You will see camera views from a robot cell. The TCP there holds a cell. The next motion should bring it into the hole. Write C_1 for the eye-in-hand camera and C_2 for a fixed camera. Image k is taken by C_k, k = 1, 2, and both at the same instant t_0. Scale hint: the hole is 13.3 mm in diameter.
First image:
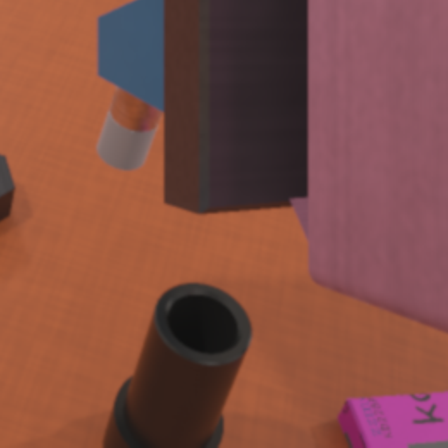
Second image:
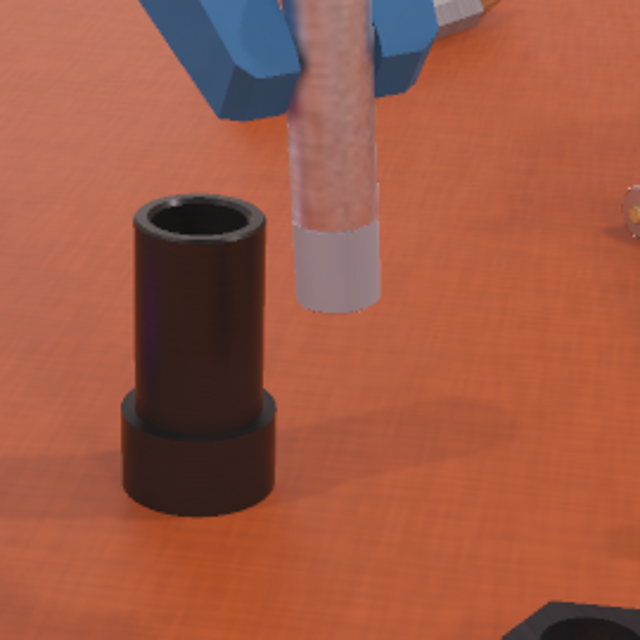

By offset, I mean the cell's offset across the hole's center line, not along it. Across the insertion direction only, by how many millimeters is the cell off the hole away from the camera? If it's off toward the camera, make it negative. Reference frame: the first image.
+32.4 mm
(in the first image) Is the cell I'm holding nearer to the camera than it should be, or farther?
It's farther than it should be.
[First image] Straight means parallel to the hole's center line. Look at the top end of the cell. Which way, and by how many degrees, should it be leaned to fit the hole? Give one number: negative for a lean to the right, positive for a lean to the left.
+4°
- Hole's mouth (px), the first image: [203, 320]
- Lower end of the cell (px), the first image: [120, 153]
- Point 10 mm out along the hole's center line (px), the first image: [217, 284]
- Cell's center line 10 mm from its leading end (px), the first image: [133, 118]
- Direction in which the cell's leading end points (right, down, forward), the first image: [-0.26, 0.79, 0.56]
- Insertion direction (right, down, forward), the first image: [-0.19, 0.80, 0.57]
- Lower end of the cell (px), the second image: [338, 298]
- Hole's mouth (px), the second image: [200, 216]
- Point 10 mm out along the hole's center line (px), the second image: [200, 148]
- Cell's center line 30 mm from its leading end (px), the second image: [329, 65]
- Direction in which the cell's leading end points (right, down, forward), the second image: [0.03, 0.90, 0.43]
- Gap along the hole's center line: 3.9 mm
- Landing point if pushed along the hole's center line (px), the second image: [337, 326]
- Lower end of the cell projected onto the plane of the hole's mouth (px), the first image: [117, 167]
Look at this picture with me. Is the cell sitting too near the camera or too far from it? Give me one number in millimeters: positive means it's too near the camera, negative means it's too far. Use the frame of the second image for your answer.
+36.5 mm
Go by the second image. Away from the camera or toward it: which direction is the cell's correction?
Away from the camera.
